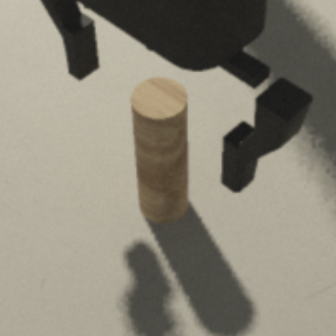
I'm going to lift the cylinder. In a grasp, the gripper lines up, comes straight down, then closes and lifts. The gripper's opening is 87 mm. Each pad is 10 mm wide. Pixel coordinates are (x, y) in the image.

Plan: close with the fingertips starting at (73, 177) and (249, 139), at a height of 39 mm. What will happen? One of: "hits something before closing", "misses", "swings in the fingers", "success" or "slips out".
success
